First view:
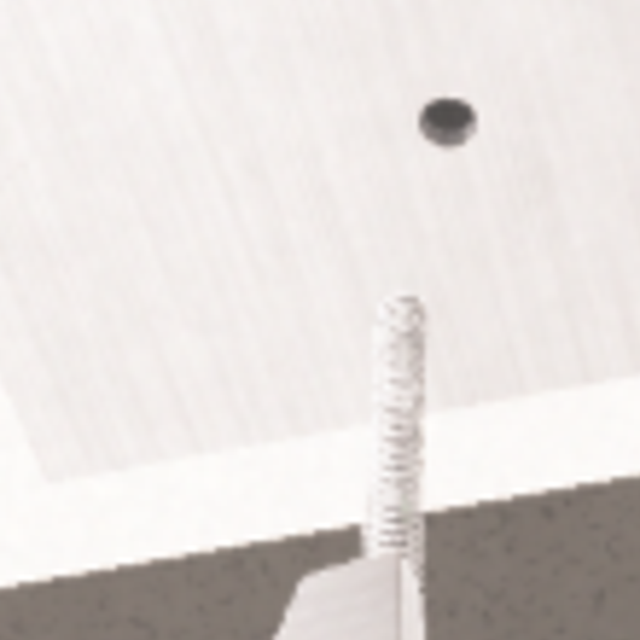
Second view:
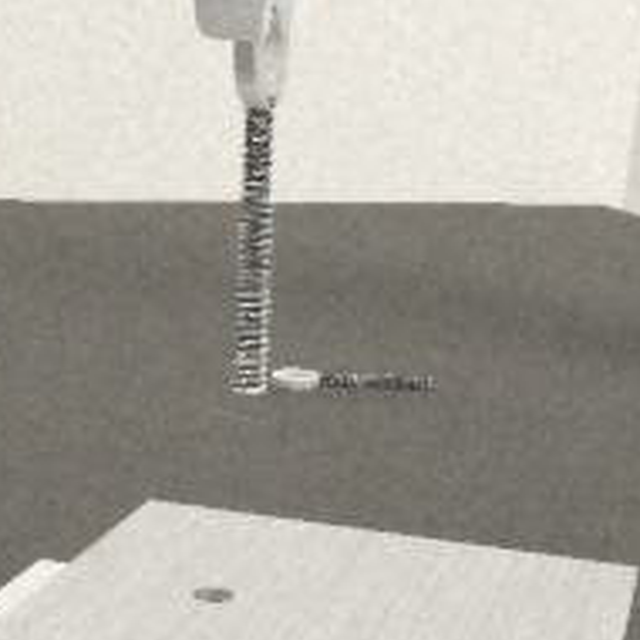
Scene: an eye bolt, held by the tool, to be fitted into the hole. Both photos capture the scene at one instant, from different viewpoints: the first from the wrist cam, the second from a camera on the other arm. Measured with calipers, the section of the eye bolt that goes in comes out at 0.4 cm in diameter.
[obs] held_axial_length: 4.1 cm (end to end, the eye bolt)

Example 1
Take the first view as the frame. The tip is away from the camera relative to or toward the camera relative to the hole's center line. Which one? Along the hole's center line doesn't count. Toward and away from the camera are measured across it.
Away

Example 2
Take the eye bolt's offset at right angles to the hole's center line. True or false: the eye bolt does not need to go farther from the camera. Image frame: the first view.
True

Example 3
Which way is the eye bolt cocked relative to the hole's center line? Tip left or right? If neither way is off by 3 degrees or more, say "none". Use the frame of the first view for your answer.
none

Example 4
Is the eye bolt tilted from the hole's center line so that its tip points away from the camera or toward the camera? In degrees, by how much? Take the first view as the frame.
Toward, 2 degrees

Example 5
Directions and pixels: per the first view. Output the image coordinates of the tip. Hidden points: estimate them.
(401, 311)

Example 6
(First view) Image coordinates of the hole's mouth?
(448, 122)

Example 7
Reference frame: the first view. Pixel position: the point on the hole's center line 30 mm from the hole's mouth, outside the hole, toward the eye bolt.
(434, 333)

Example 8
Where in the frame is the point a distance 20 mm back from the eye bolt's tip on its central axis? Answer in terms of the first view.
(394, 492)

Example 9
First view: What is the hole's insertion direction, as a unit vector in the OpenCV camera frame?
[0.00, -0.49, 0.87]

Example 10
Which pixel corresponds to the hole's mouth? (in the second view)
(213, 594)

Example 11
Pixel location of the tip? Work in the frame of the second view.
(249, 390)

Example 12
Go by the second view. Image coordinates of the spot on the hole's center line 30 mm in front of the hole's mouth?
(220, 340)

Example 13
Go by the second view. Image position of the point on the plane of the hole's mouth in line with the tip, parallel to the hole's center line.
(241, 594)

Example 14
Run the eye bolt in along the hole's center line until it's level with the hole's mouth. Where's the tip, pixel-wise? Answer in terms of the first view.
(417, 142)

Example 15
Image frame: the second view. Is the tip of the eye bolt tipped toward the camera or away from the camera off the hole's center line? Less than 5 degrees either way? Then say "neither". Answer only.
neither

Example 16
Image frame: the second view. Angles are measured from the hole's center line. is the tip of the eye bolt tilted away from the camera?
no

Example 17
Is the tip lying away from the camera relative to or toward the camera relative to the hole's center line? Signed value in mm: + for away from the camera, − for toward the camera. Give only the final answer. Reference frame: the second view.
0

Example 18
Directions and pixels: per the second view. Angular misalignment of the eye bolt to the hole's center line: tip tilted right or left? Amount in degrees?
0 degrees
